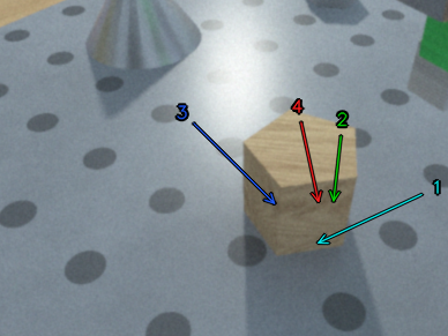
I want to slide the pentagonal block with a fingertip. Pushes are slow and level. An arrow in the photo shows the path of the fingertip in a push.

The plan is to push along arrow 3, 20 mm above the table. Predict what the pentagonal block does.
It slides, and turns counterclockwise by about 45° (seen from above).
